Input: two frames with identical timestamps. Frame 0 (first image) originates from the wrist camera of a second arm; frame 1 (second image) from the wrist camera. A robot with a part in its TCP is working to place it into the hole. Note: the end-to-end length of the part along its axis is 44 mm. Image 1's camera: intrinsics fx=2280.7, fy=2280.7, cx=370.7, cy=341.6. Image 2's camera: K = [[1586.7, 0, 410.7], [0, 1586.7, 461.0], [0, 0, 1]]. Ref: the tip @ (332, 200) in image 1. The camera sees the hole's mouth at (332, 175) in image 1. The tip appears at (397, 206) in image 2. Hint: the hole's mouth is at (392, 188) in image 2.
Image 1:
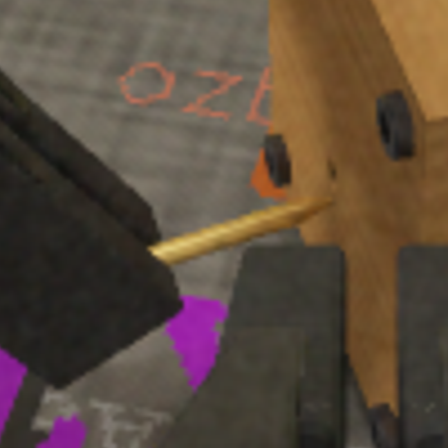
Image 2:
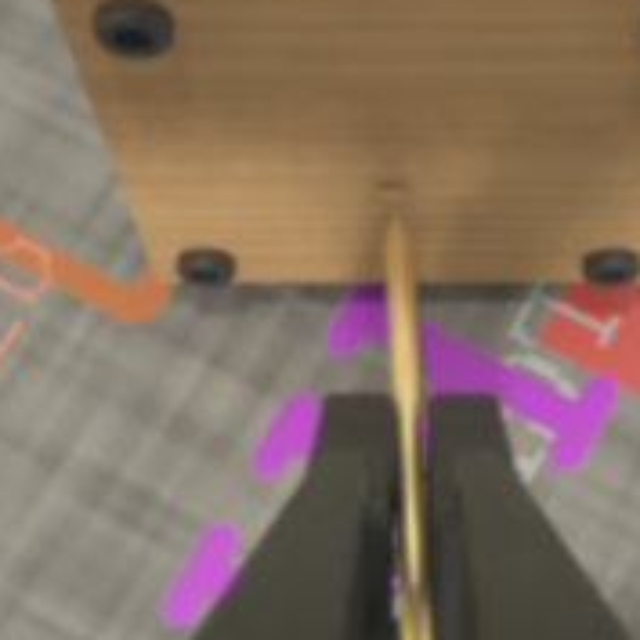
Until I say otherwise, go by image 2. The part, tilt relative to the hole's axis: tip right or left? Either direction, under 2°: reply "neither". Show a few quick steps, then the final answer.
Tip at (397, 206)
30 mm back along its center line: (412, 537)
If it were straight, that would be at (396, 530)
The difference has a component of 15.9 px right
At about 11.76 px/mm, that's 15.9 / 11.76 = 1.4 mm
Its tail end leans asin(1.4 / 30) = 3° that way, so its tip points left
So: Left

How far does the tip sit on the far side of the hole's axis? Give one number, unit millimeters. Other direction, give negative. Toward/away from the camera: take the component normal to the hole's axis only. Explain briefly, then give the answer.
Image 2: tip at (397, 206), hole at (392, 188)
Image 1: tip at (332, 200), hole at (332, 175)
Let g be the gap along the axis, d the offset away from image 2's camera, and s the offset to the right in image 2
s ≈ 0.5 mm
In image 2 it looks 1.6 mm out along the axis: 0.89 g + 0.45 d = 1.6
In image 1 it looks 2.5 mm across the axis (down is positive): 0.68 d + 0.73 s = 2.5
Solving: g = 0.2 mm, d = 3.1 mm
So: 3.1

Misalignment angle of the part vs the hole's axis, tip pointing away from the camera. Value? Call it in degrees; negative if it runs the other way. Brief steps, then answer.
If it were straight, the part would be seen about 64° from end-on
It's seen about 70° from end-on
Its tail end leans 70 - 64 = 6° farther from the camera, so its tip points closer to the camera
So: -6

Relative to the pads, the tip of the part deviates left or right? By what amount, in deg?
3° left
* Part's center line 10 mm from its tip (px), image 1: (237, 231)
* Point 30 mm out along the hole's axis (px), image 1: (33, 236)
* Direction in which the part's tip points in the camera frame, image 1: [0.94, -0.31, 0.15]
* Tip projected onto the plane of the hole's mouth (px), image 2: (397, 204)
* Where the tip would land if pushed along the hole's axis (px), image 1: (333, 200)

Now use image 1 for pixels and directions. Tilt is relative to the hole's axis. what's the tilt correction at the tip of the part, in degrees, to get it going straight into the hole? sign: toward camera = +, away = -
-3°

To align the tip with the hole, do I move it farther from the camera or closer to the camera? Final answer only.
Closer

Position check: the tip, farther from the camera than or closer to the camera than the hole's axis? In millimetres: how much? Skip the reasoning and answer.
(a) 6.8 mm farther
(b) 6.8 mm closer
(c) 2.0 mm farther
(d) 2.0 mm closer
c
